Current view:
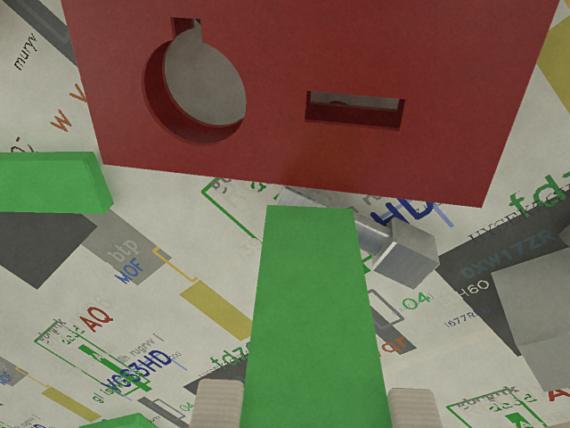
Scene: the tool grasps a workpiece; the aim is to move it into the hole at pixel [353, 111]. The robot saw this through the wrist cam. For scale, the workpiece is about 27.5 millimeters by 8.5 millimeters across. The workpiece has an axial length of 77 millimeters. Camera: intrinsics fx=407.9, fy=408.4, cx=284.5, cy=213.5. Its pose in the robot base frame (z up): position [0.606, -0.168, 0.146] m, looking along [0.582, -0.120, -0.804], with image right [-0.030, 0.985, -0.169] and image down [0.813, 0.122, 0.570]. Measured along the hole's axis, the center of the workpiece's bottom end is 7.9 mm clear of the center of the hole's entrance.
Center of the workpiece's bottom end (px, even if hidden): [308, 215]
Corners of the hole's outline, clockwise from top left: [306, 90], [406, 99], [399, 131], [304, 122]
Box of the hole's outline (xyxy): [304, 90, 406, 131]
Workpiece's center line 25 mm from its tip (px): [310, 267]
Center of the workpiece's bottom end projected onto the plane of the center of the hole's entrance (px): [311, 202]
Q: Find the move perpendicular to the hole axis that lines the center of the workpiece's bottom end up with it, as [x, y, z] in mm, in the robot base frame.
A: [-33.8, 10.0, 0.0]
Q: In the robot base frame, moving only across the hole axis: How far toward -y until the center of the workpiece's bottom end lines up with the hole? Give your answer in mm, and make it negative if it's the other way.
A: -10
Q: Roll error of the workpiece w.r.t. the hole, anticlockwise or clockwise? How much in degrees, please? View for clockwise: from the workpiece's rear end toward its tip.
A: 0°
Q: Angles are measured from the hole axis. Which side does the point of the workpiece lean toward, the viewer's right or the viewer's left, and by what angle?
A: The viewer's left, 8°
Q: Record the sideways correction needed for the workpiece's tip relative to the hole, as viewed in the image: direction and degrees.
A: Right, 8°
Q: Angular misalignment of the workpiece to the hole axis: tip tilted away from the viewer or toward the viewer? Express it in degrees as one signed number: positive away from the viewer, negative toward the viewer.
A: 1
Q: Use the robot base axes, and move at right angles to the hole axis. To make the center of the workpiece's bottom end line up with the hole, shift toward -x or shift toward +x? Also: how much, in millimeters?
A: 34 mm -x
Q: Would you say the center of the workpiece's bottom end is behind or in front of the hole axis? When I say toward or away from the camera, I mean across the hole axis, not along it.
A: Behind
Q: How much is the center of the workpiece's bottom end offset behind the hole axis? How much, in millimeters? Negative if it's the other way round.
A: 34
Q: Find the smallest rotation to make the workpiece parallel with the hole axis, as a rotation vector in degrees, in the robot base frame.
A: [8, 1, 0]
